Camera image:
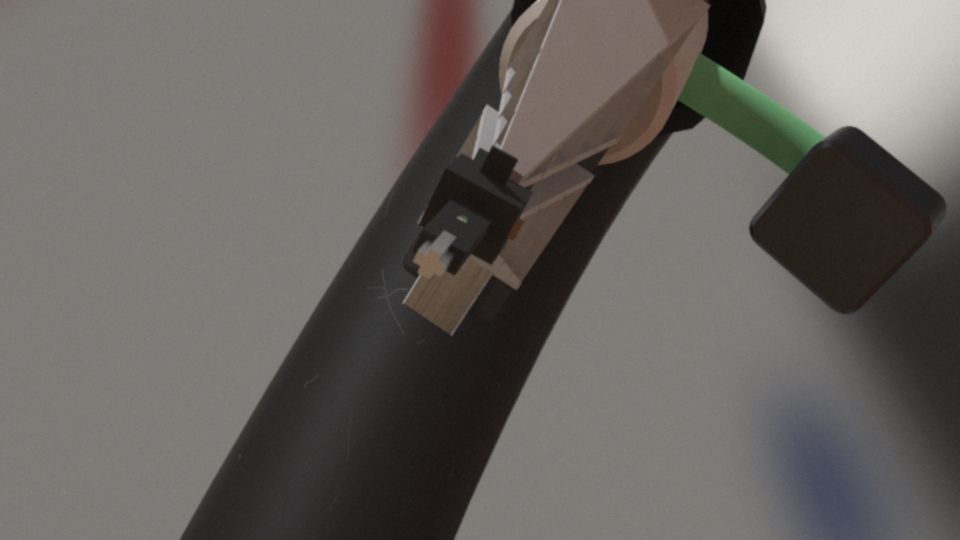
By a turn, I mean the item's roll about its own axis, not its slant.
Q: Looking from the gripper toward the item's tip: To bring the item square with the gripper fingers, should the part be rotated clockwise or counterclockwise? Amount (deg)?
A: Counterclockwise, 5.1°

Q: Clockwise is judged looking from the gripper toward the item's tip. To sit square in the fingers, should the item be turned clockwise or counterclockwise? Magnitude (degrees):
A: Counterclockwise, 5.1°
